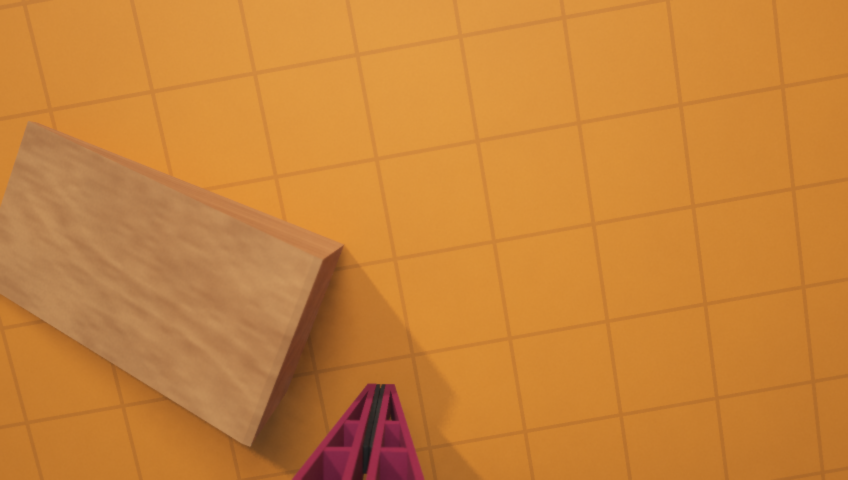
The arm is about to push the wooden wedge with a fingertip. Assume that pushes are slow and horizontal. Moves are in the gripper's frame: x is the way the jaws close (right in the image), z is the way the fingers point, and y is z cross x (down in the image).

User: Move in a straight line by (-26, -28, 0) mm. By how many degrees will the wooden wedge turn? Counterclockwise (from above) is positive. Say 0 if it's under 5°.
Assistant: 9

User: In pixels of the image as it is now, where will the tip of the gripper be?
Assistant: (286, 296)
